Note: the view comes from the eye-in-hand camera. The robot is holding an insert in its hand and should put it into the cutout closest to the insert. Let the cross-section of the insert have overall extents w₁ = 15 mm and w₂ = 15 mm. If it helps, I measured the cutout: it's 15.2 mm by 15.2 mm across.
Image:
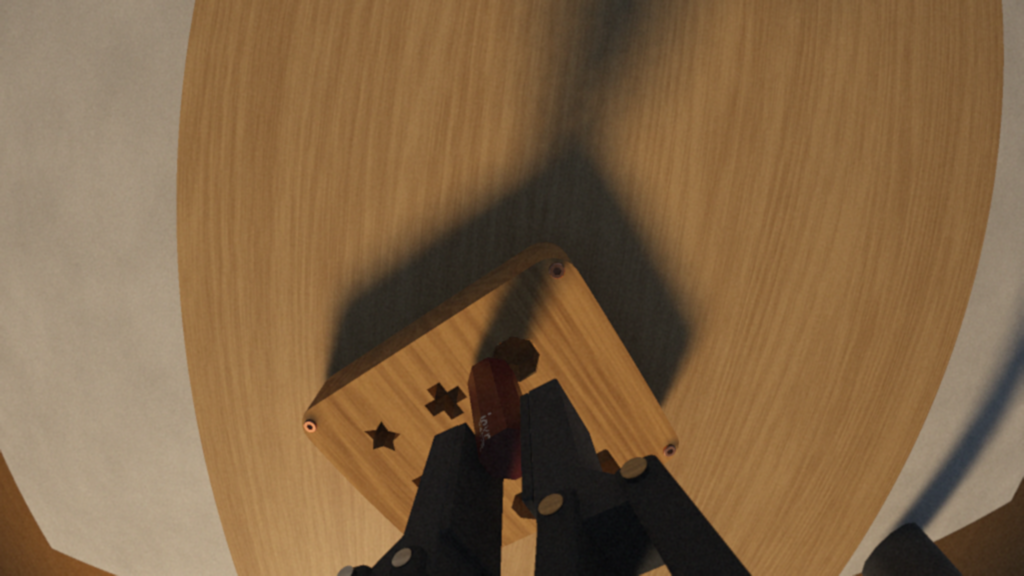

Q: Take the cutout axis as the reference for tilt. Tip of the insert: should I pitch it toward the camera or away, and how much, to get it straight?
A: Toward, 2°
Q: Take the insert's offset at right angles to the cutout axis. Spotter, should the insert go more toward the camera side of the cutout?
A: Yes
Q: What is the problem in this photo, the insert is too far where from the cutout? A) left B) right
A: A
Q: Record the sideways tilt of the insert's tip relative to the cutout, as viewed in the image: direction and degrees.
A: Left, 6°
